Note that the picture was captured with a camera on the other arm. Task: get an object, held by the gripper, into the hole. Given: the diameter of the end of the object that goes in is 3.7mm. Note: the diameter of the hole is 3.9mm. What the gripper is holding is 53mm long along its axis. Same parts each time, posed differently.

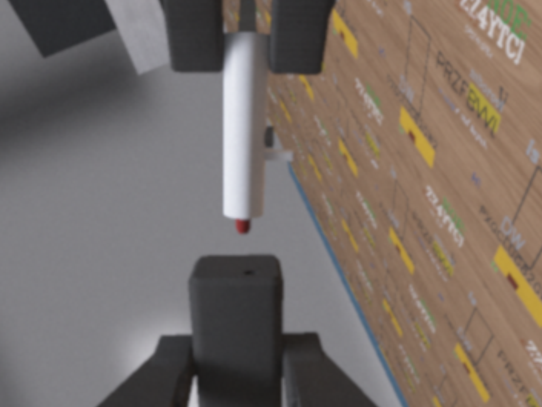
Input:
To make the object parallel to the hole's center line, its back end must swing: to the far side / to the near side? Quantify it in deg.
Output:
Far side, 4°

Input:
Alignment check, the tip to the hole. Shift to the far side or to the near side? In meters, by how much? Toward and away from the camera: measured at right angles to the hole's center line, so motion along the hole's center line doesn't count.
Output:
Near side, 0.0005 m

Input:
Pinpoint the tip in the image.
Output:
[243, 232]

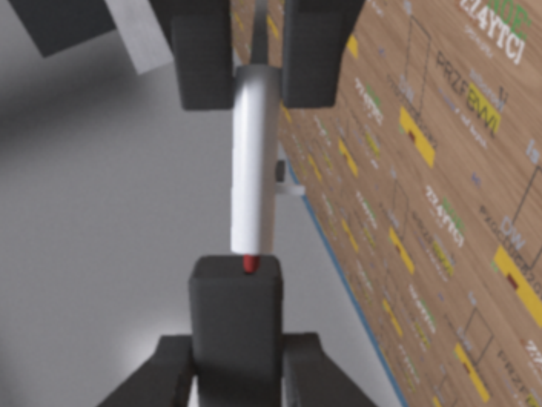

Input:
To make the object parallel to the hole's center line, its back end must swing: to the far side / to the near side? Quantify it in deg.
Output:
Near side, 5°

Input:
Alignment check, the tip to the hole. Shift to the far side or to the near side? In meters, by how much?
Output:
Far side, 0.0098 m

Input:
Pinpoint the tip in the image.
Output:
[251, 270]

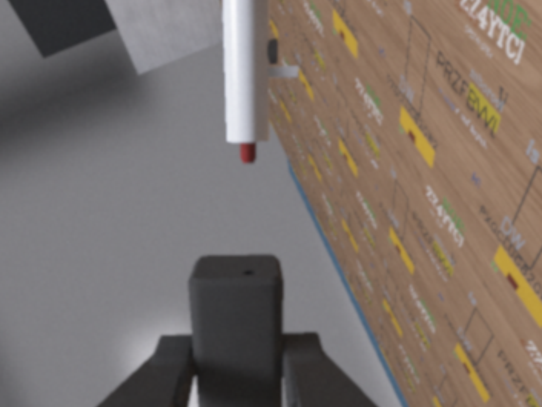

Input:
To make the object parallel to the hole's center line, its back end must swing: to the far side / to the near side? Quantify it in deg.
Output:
0°

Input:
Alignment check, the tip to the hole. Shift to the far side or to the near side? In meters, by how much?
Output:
0.0000 m

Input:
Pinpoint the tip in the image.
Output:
[248, 163]

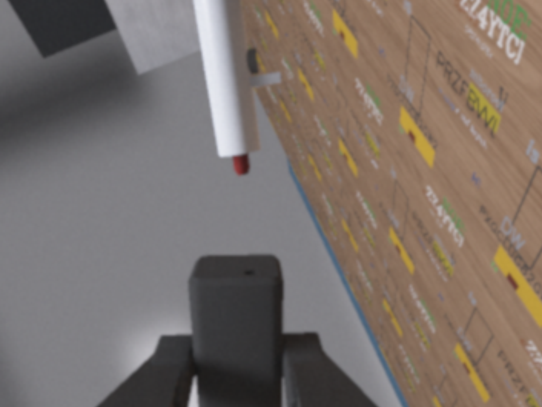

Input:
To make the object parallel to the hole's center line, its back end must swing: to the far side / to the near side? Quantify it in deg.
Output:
0°

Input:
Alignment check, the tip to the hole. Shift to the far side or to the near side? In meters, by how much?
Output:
Far side, 0.0011 m

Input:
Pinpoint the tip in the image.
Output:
[243, 174]

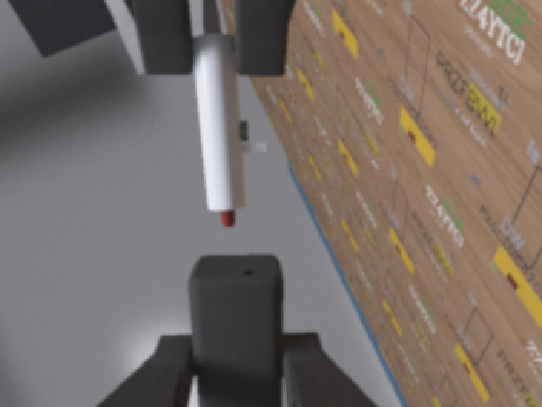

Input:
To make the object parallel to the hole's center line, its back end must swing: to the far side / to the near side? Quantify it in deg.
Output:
Near side, 2°

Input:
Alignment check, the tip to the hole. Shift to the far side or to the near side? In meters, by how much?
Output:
Near side, 0.0058 m

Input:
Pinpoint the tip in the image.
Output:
[229, 226]

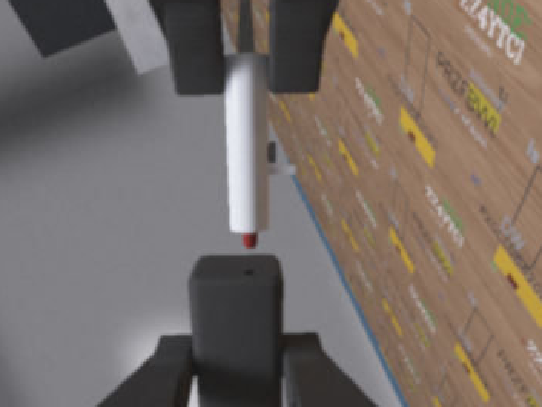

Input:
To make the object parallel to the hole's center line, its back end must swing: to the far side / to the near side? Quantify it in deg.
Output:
Near side, 1°

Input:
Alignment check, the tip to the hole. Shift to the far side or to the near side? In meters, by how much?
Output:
Near side, 0.0001 m

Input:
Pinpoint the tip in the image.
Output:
[250, 247]
